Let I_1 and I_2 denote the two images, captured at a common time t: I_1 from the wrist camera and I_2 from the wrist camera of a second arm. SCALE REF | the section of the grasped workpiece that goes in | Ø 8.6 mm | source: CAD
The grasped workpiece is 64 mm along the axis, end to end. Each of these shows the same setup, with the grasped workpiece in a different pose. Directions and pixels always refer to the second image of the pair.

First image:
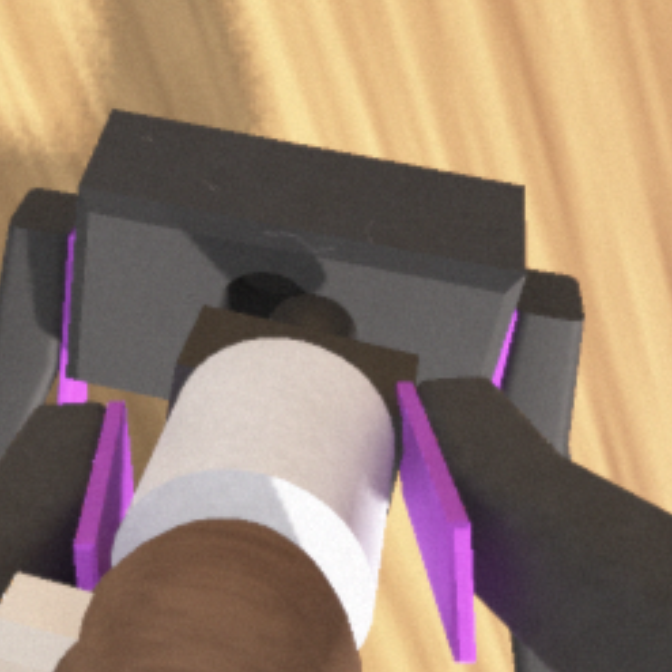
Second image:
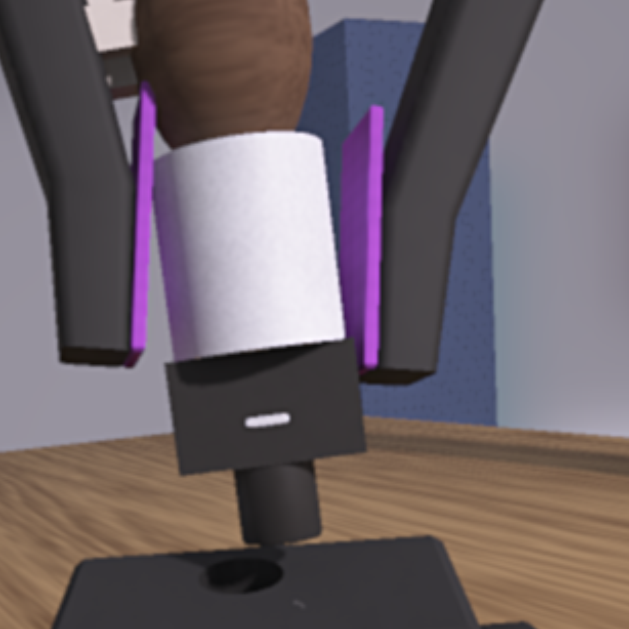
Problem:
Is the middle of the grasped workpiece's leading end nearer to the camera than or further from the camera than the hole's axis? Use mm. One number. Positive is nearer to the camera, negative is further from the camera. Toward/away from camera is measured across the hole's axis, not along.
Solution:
-1
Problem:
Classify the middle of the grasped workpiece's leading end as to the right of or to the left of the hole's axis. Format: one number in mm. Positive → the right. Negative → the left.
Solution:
5
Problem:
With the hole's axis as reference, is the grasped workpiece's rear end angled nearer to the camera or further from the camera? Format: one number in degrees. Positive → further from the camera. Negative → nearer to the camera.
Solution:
15
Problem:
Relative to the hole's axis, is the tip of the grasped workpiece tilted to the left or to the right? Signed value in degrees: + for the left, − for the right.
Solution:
-3
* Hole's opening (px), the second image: (241, 575)
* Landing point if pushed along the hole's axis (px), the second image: (284, 568)

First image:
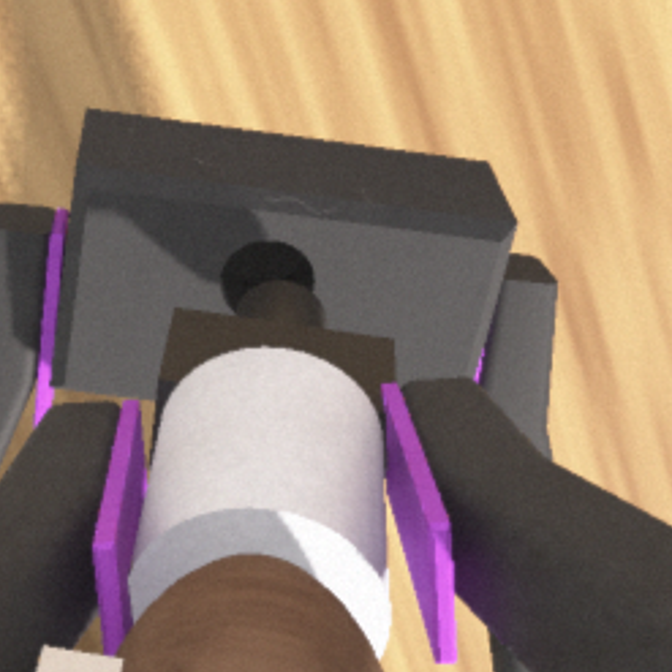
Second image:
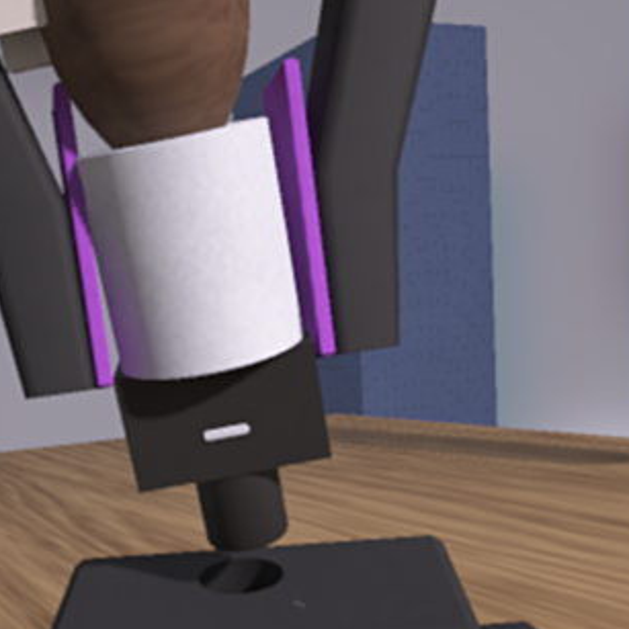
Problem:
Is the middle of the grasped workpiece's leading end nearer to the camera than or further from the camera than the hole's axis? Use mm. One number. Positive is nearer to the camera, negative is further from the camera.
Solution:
1
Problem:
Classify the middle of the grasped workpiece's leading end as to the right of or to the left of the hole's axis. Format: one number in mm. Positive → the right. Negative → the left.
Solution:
1
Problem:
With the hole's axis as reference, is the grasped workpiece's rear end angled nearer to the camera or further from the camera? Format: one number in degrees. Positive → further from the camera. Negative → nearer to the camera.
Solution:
-1
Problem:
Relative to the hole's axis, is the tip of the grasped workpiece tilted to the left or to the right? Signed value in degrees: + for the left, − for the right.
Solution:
-6
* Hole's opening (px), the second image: (241, 575)
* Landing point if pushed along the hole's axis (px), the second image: (252, 578)

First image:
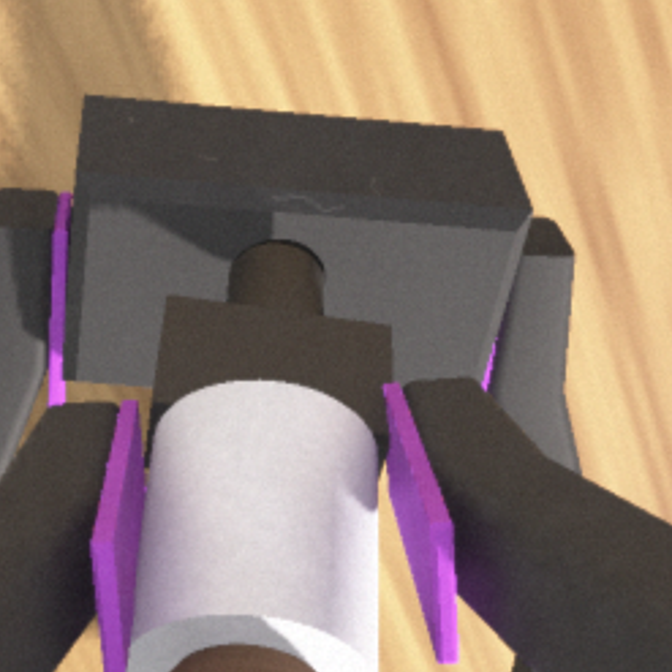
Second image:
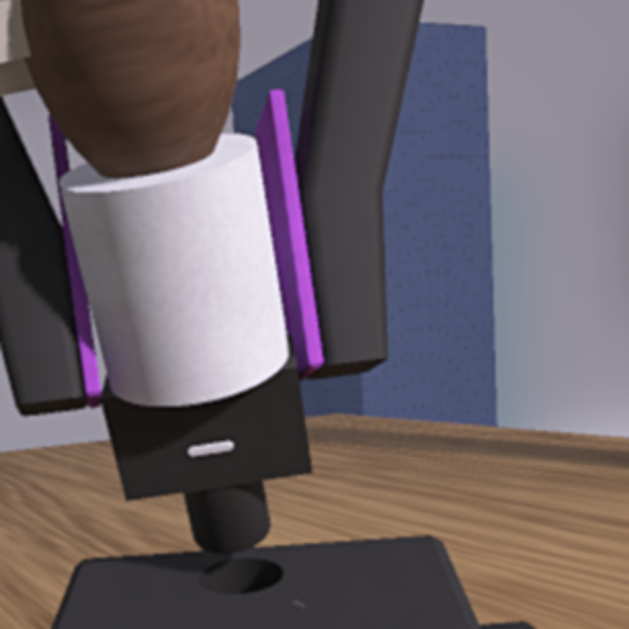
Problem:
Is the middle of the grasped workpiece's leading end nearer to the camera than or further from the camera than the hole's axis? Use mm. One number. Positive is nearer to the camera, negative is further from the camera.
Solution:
-3
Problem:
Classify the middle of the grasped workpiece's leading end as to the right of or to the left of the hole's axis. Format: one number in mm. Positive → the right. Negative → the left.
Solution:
-1
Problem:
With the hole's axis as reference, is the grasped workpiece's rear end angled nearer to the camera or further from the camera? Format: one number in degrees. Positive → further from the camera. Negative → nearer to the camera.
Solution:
-10
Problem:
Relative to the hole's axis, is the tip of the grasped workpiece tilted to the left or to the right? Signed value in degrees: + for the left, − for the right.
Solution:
-5
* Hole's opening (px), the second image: (241, 575)
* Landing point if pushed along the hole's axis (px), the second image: (235, 564)

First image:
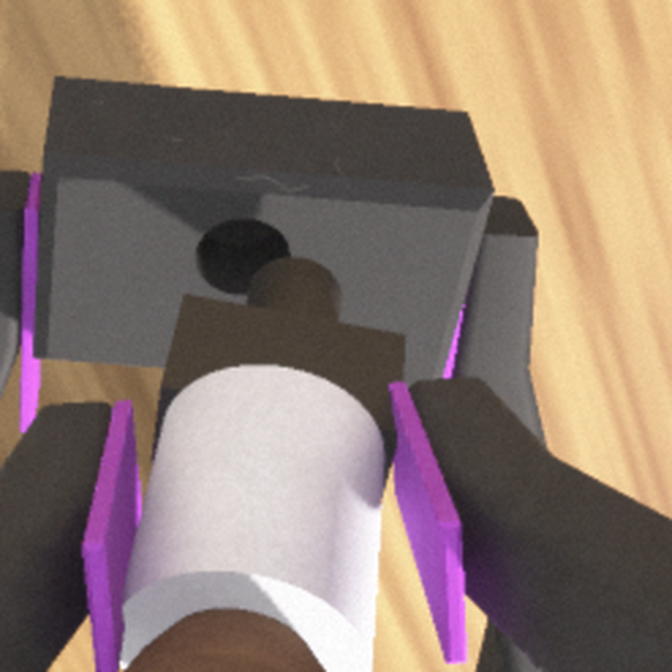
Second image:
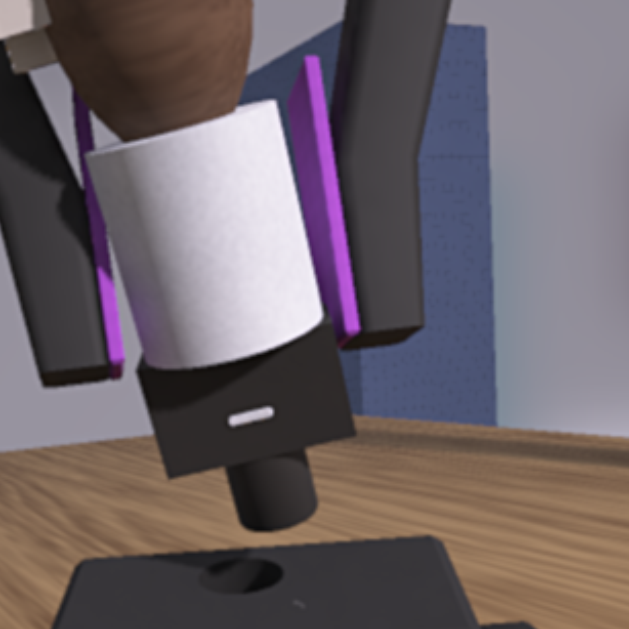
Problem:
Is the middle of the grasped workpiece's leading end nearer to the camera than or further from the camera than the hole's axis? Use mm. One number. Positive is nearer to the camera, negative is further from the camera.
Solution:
-1
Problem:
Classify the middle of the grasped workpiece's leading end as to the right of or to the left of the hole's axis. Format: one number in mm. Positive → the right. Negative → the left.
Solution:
5
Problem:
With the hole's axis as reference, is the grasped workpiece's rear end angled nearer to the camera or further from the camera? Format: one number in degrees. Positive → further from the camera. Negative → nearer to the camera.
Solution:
-3
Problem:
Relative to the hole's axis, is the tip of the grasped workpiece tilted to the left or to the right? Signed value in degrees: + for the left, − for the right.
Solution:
-9
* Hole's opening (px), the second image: (241, 575)
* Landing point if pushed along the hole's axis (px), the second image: (283, 568)

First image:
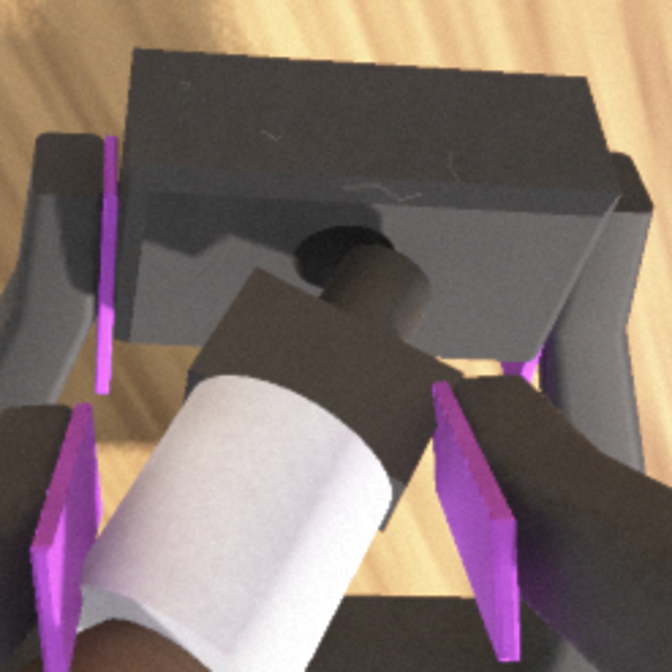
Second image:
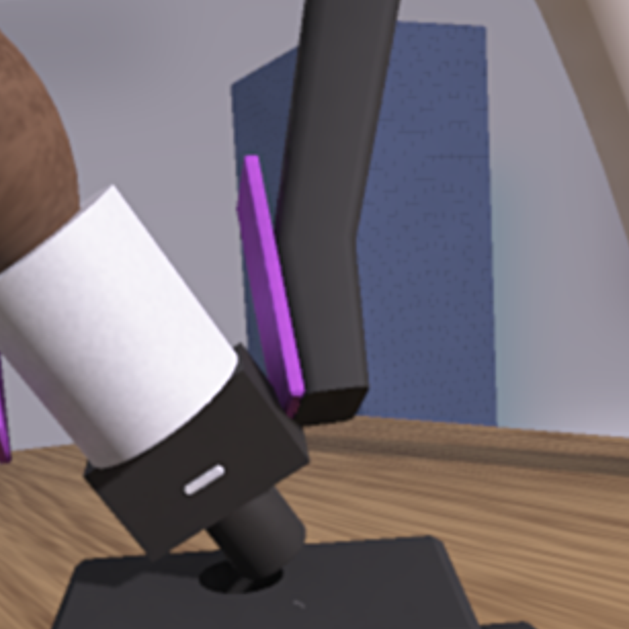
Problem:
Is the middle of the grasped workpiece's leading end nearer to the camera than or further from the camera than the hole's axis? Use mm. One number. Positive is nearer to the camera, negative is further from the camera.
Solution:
0
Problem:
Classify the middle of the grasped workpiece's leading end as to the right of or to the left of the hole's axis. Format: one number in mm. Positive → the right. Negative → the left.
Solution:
4
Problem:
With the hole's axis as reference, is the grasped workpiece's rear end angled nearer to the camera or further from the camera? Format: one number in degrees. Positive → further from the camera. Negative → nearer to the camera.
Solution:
-5
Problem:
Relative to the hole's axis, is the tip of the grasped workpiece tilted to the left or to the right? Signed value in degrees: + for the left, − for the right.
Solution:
-30
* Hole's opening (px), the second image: (241, 575)
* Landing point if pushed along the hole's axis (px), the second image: (275, 571)
